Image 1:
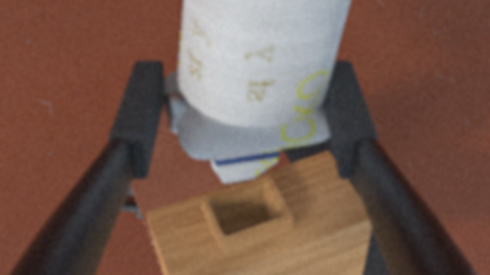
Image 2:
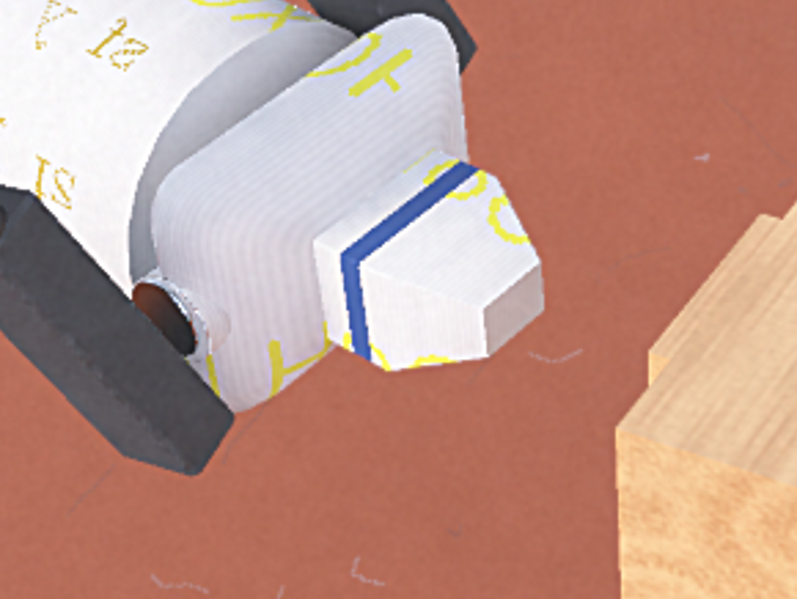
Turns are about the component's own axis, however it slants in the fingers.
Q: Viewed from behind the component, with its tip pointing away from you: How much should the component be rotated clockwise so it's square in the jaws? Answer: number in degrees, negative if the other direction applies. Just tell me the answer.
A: 19
